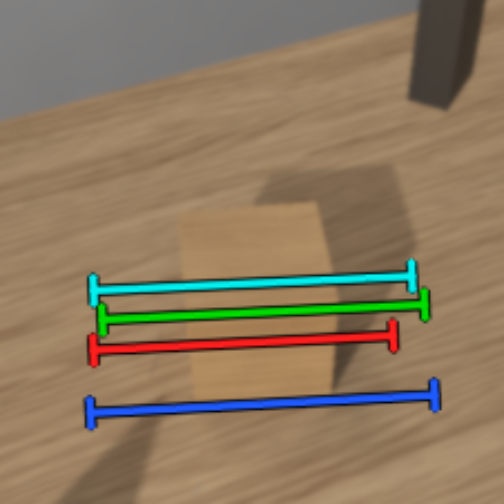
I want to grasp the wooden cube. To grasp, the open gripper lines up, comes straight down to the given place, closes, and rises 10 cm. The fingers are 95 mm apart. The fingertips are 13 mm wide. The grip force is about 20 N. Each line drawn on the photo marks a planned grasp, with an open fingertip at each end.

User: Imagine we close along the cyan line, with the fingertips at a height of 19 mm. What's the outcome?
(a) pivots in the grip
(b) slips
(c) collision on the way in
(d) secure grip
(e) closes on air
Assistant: d
